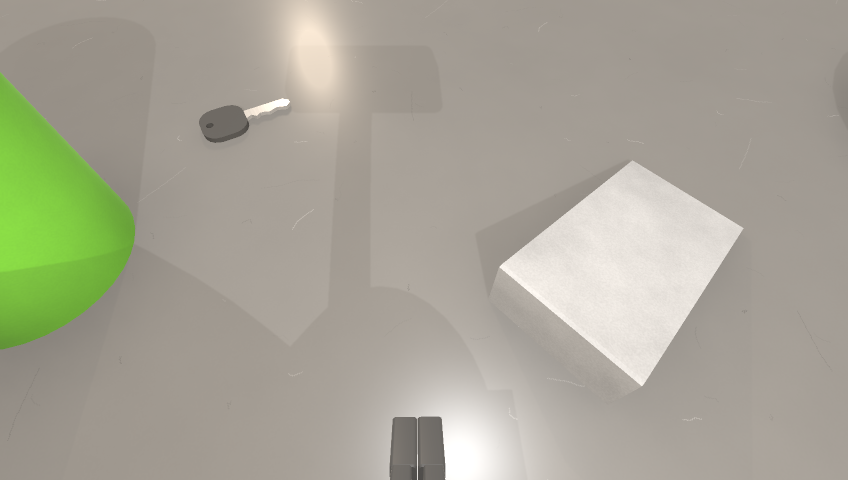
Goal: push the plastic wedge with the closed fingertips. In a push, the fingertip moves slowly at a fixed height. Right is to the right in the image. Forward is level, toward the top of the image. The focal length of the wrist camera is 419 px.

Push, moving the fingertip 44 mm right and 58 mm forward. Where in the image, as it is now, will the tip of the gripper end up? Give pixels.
[527, 270]

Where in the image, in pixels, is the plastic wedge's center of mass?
[610, 274]

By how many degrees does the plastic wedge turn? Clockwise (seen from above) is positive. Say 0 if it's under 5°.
13

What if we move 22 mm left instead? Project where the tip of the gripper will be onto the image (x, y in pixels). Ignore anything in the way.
[347, 426]
